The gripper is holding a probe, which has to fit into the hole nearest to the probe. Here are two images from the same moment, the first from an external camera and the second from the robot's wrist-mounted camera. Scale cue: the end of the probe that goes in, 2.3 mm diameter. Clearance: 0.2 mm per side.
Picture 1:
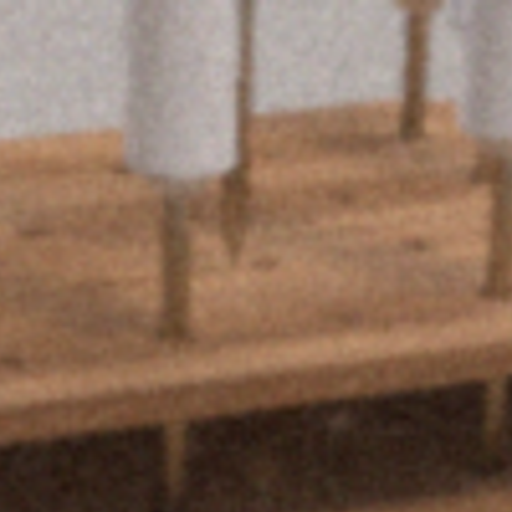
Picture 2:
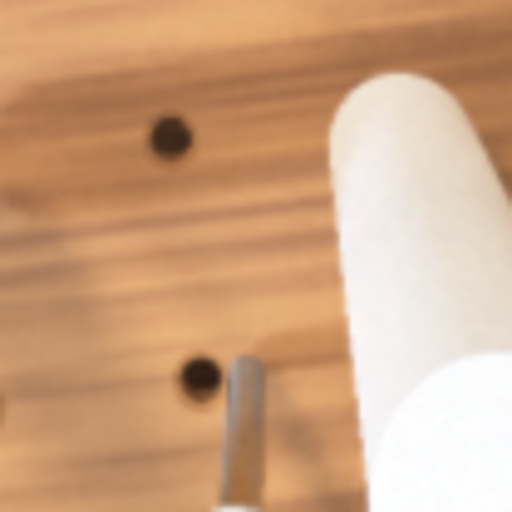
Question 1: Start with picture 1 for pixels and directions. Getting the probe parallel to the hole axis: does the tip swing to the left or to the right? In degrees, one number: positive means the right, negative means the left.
0

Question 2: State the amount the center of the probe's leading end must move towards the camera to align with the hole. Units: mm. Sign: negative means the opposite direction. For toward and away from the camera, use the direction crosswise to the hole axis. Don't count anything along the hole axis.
-2

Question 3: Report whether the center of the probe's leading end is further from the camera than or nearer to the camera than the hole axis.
nearer

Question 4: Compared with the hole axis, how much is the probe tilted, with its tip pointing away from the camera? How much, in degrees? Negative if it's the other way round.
0

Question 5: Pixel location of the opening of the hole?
(262, 261)

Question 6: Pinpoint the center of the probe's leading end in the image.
(233, 267)

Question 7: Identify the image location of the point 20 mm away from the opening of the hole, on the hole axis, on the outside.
(270, 11)

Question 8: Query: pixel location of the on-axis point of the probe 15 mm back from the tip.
(238, 80)

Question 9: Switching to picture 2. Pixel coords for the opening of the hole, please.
(201, 381)

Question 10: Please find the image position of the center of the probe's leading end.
(247, 358)

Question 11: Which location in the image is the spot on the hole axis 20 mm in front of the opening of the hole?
(187, 489)

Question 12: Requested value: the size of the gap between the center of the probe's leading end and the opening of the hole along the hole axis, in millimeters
0 mm

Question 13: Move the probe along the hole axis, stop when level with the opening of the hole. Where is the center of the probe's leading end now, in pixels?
(247, 358)

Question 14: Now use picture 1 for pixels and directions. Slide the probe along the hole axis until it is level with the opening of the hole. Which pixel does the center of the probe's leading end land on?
(233, 269)
